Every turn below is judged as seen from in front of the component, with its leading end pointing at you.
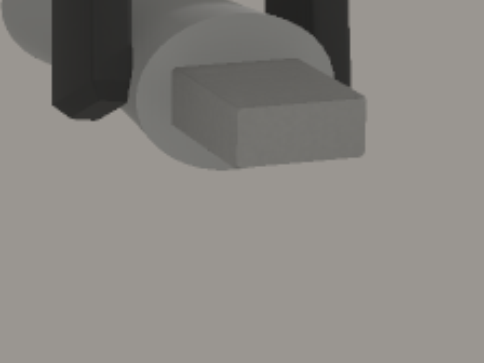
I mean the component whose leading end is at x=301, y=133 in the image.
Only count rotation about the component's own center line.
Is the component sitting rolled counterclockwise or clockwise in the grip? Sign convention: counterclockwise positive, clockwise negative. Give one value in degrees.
8

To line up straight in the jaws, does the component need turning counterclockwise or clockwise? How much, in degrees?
Clockwise, 8°
